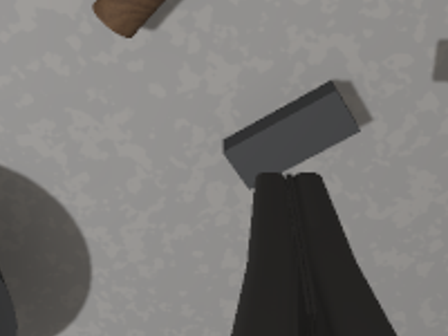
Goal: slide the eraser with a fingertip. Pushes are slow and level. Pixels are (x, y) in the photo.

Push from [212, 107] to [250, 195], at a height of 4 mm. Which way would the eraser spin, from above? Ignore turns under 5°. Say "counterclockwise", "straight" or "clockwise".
counterclockwise
